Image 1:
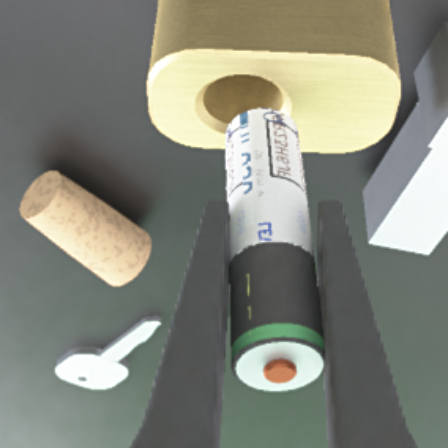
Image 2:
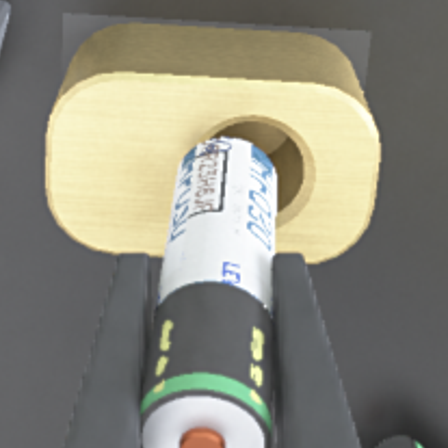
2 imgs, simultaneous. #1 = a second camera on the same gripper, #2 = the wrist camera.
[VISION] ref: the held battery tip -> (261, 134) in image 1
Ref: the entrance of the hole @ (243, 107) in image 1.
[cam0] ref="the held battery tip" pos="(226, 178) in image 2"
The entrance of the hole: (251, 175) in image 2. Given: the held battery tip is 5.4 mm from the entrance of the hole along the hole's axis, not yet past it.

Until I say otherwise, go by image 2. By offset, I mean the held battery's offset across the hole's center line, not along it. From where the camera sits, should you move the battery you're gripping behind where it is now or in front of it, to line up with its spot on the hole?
Behind
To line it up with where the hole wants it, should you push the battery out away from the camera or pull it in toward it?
Push out
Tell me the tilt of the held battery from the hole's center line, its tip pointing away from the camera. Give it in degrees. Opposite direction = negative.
-9
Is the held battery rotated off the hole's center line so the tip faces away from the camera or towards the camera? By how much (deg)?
Towards, 9 degrees
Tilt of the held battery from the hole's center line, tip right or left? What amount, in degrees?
Right, 4 degrees
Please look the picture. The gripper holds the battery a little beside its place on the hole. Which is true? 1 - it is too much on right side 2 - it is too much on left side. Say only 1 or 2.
2
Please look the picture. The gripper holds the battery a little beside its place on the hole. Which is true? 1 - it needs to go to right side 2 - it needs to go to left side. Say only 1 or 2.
1
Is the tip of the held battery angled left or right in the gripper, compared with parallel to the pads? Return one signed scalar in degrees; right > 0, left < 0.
4
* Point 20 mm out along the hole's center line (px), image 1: (240, 191)
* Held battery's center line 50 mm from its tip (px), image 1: (279, 367)
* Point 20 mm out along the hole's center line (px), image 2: (256, 238)
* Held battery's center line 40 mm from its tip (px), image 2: (208, 374)
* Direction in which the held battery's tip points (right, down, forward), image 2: [0.09, -0.47, 0.88]
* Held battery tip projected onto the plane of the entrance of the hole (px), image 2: (225, 163)
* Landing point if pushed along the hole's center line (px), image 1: (262, 113)
